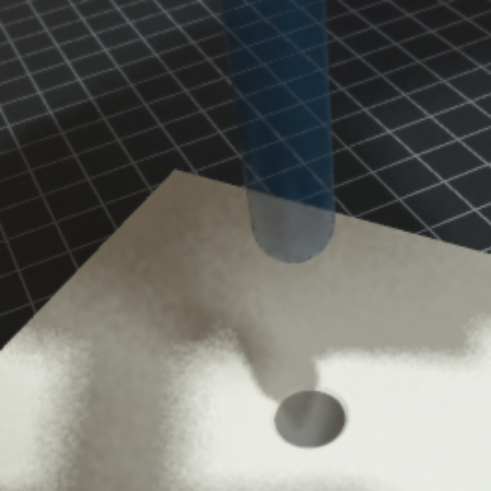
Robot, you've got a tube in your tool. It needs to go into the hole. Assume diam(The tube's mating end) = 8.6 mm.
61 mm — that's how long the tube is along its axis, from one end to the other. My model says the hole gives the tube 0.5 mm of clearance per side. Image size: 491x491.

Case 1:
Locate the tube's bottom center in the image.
(295, 252)
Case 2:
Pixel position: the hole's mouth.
(309, 415)
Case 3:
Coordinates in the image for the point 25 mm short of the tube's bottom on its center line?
(275, 31)
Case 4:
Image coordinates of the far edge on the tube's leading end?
(294, 239)
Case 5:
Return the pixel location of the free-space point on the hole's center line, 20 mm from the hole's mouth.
(299, 312)
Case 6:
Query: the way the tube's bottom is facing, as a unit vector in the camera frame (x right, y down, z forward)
[0.10, 0.68, 0.72]
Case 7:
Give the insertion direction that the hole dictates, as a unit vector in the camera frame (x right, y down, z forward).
[0.10, 0.68, 0.72]
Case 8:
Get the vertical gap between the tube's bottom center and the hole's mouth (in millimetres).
30.7 mm
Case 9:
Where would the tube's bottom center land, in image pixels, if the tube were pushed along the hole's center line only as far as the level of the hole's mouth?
(311, 424)
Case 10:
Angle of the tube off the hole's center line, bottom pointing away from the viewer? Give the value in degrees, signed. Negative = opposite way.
0
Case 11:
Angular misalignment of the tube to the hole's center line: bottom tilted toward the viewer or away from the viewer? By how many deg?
0°
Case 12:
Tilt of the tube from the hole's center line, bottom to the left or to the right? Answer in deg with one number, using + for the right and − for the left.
0
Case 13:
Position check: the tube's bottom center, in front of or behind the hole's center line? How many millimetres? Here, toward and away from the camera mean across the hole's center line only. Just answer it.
In front, 1.4 mm
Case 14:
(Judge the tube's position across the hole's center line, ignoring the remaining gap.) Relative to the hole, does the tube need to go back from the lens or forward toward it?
Back from the lens, 1.4 mm.
